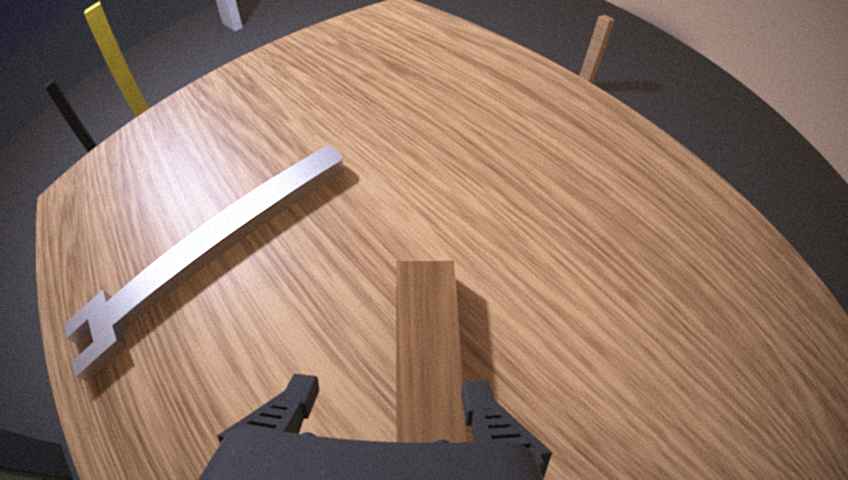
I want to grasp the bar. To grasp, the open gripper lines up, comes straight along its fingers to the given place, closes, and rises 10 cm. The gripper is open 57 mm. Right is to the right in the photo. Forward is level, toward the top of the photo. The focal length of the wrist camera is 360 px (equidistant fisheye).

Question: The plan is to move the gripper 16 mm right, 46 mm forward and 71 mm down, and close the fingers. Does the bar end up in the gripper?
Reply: Yes

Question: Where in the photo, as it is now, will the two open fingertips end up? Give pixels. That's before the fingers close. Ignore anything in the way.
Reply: (378, 332) and (469, 333)

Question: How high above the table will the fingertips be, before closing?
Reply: 7 mm

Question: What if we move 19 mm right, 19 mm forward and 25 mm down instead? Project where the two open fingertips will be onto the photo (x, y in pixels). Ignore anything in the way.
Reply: (374, 357) and (492, 358)
